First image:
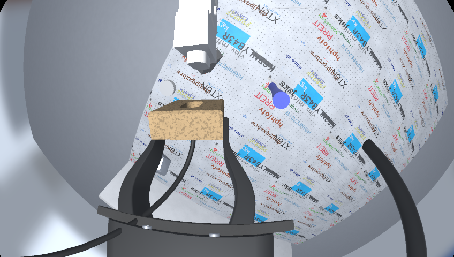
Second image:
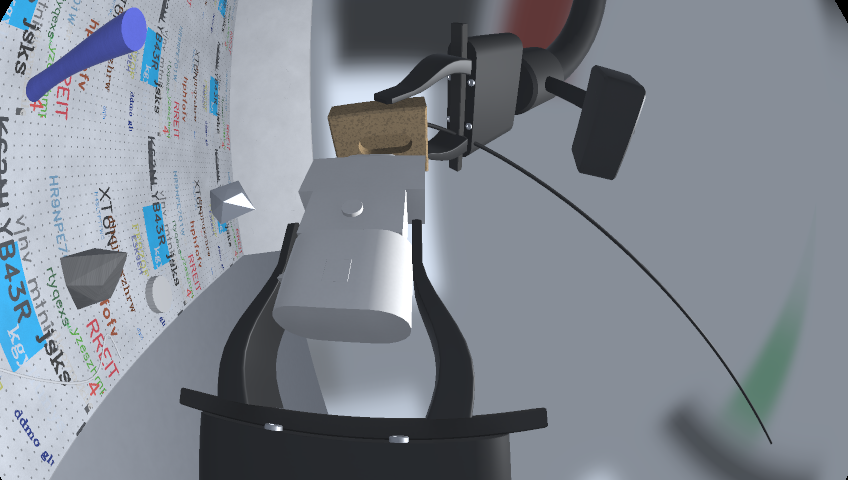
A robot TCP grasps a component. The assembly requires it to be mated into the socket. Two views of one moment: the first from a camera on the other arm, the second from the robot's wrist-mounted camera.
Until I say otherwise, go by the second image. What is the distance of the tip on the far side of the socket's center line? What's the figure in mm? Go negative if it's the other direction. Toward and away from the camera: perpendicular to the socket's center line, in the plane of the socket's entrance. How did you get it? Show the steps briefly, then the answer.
The second image: tip at (372,164), socket at (385,144)
The first image: tip at (199,66), socket at (192,104)
Let g be the gap along the axis, d the offset away from the second image's camera, and s the offset to the right in the second image
s ≈ -6.1 mm
In the second image it looks 9.4 mm out along the axis: 0.49 g + 0.87 d + 0.03 s = 9.4
In the first image it looks 25.5 mm out along the axis: 0.99 g + 0.05 d - 0.13 s = 25.5
Solving: g = 25.1 mm, d = -3.1 mm
Answer: -3.1
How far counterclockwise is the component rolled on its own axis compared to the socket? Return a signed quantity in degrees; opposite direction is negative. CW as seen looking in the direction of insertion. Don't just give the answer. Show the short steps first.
Across its tip, its midline runs from (344,165) to (400,164)
Matched to the socket, that would run from (344,166) to (400,163)
So it's rolled about 2° clockwise
Answer: -2
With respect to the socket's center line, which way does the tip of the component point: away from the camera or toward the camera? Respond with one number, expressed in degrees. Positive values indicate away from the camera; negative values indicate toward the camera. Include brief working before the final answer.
Tip at (372,164)
50 mm back along its center line: (353,246)
If it were straight, that would be at (367,244)
The difference has a component of 2.4 px away from the camera
At about 1.91 px/mm, that's 2.4 / 1.91 = 1.3 mm
Its tail end leans asin(1.3 / 50) = 1° that way, so its tip points toward the camera
Answer: -1
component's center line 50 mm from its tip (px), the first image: (200,4)
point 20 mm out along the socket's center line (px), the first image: (191,73)
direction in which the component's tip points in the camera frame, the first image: [0.01, 0.97, 0.23]
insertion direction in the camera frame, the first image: [0.00, 0.95, 0.32]
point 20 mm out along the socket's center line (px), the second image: (384,164)
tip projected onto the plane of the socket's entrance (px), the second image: (374,139)
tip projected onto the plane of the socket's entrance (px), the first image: (199,102)
